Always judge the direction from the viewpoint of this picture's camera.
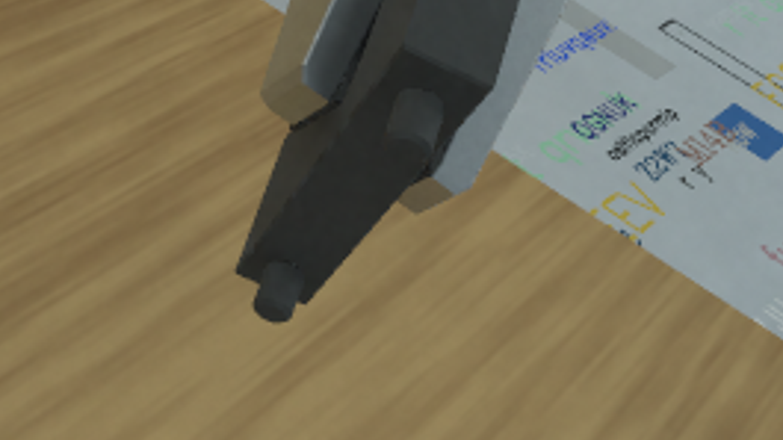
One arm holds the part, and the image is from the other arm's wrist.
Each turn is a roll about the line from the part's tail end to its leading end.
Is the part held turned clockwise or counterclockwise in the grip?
Counterclockwise

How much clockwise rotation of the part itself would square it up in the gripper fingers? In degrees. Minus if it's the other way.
14
